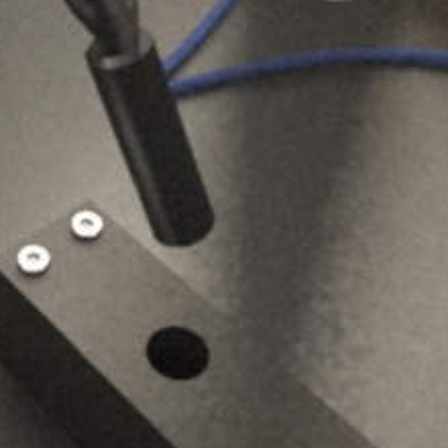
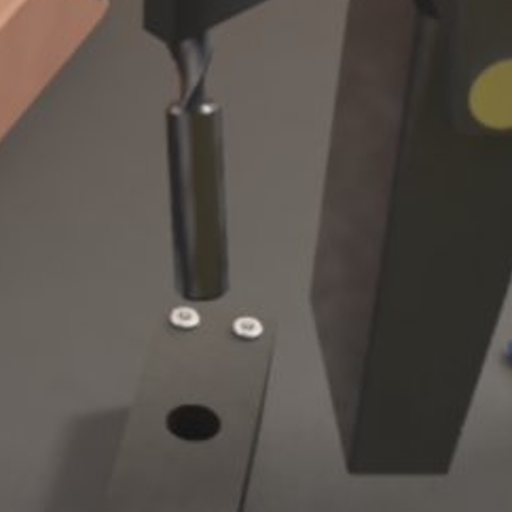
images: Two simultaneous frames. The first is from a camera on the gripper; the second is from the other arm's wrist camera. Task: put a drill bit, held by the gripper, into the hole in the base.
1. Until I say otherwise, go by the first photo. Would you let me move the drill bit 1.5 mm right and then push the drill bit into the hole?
Not yet. Tilt the drill bit's upper end 21° right and 3° closer to the camera, pivoting on its lower end. Then make that move, and slide it straight in.
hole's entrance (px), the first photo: (177, 352)
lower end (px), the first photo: (185, 228)
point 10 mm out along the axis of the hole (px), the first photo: (183, 314)
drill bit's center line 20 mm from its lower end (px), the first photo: (147, 124)
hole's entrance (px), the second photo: (193, 422)
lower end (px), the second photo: (202, 294)
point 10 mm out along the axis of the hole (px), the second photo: (197, 383)
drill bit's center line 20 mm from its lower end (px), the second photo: (196, 184)
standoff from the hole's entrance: 30.0 mm
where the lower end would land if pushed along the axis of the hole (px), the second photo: (188, 418)
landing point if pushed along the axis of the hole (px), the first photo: (168, 352)
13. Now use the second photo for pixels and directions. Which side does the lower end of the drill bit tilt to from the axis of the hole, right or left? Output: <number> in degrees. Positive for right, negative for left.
+9
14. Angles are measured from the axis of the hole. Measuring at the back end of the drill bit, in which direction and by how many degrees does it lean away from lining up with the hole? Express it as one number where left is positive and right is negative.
+9°
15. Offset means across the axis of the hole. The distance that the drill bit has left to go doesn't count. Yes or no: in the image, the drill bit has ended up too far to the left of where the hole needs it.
Yes
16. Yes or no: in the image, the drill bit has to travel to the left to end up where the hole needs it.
No
